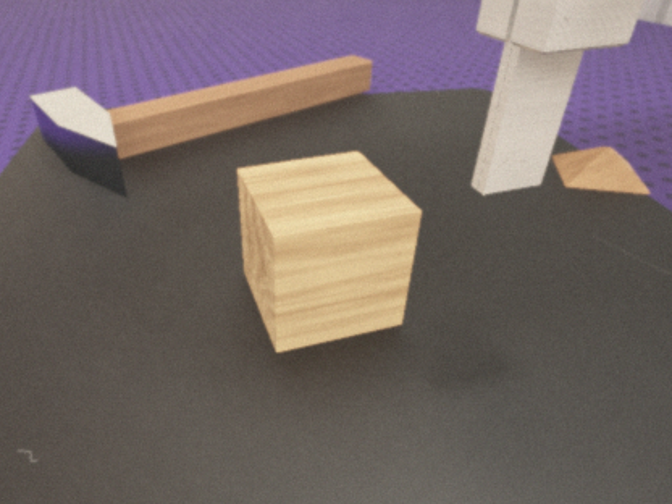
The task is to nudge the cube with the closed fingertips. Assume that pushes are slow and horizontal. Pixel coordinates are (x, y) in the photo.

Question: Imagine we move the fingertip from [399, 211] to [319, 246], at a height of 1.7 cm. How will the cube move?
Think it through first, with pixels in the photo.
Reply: In the photo, it goes mostly left.
The center of mass is at [319, 246]. Projected to the push's height, it's at [318, 258].
The push's line passes above the center of mass.
Pushing left, above the center of mass, turns it counterclockwise.
Answer: It slides, and turns counterclockwise by about 20° (seen from above).
